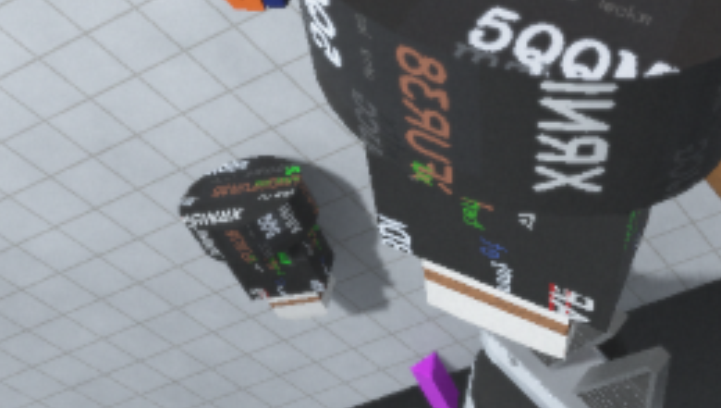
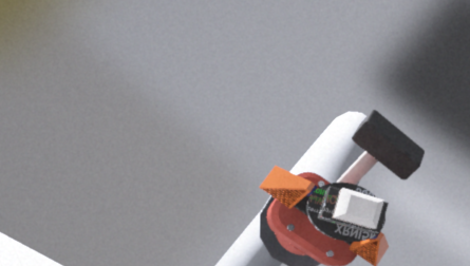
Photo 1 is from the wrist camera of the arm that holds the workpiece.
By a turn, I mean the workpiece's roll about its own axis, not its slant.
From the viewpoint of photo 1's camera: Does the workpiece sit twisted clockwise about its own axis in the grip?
Yes
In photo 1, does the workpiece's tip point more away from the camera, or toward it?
Away
